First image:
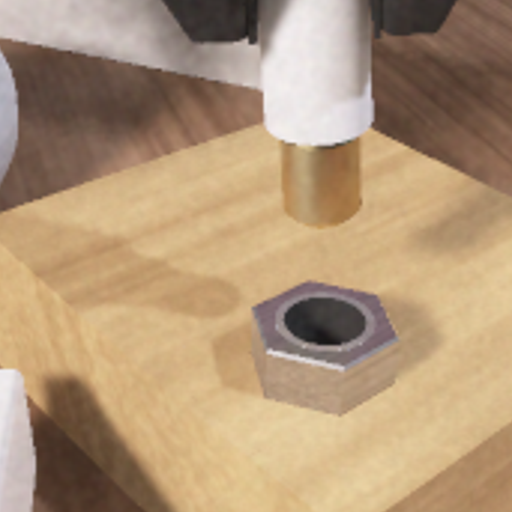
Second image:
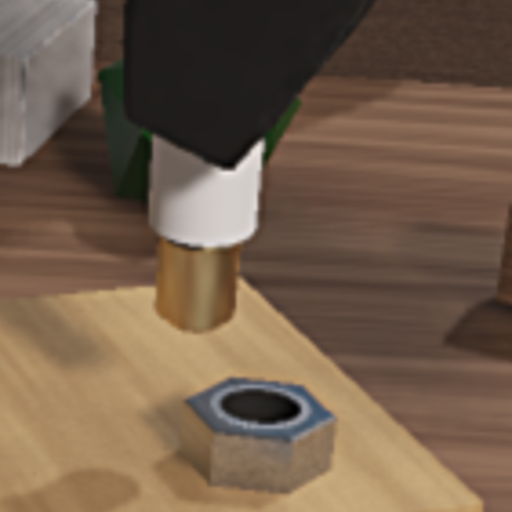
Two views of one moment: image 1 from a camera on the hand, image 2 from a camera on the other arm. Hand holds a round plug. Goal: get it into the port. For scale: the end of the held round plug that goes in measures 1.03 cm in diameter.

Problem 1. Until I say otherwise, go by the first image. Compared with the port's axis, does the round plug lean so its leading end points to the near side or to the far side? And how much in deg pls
2 deg to the far side
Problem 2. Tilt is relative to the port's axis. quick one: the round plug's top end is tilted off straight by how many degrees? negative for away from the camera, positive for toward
+2°
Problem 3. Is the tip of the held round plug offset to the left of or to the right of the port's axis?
left
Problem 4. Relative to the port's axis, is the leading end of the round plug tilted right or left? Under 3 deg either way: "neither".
right
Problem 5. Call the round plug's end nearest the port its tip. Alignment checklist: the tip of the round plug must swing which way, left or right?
left
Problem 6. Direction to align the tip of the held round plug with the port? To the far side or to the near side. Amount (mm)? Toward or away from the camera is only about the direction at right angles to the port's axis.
9.7 mm to the near side
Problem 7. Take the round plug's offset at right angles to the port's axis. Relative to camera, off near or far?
Far
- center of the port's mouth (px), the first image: (325, 320)
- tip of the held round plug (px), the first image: (322, 213)
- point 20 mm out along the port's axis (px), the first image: (334, 186)
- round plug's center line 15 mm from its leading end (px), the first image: (318, 112)
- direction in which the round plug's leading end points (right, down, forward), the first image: [0.02, 0.88, 0.47]
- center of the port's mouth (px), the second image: (260, 406)
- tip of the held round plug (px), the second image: (194, 319)
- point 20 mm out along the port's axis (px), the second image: (273, 263)
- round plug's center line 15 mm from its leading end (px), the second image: (202, 214)
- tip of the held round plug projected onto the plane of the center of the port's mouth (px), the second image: (188, 393)
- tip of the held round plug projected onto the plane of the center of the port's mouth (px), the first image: (318, 279)
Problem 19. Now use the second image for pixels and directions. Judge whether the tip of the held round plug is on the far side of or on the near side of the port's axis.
far side
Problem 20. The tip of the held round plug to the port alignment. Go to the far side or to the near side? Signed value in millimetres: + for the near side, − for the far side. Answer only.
2.2
